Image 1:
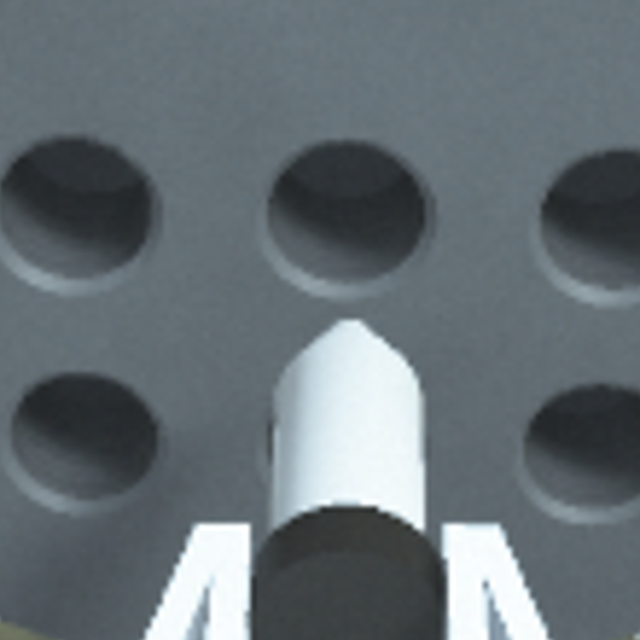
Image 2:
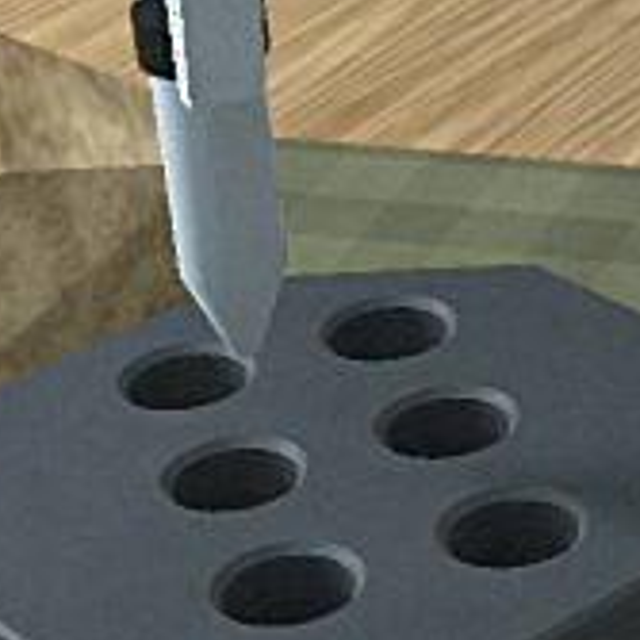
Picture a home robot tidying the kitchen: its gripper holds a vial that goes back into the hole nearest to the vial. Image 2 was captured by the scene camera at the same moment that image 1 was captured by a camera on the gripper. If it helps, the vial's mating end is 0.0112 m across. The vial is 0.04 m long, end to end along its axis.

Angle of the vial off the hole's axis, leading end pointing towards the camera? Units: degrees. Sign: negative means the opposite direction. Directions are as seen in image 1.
0
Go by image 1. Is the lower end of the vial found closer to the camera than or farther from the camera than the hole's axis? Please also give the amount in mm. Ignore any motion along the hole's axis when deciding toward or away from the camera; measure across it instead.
3.2 mm farther
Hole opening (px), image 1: [346, 220]
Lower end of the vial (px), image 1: [349, 333]
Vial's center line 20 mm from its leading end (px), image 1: [348, 470]
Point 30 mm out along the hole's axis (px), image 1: [344, 408]
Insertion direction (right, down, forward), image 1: [-0.01, -0.56, 0.83]
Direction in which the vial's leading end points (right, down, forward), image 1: [-0.01, -0.56, 0.83]
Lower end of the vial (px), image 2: [246, 351]
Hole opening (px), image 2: [233, 473]
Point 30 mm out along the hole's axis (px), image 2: [196, 218]
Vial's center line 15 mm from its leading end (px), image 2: [228, 222]
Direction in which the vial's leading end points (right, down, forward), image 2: [0.09, 0.93, 0.37]
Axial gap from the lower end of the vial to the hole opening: 13.5 mm
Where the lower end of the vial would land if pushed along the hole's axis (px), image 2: [262, 464]
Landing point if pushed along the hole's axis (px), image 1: [349, 253]
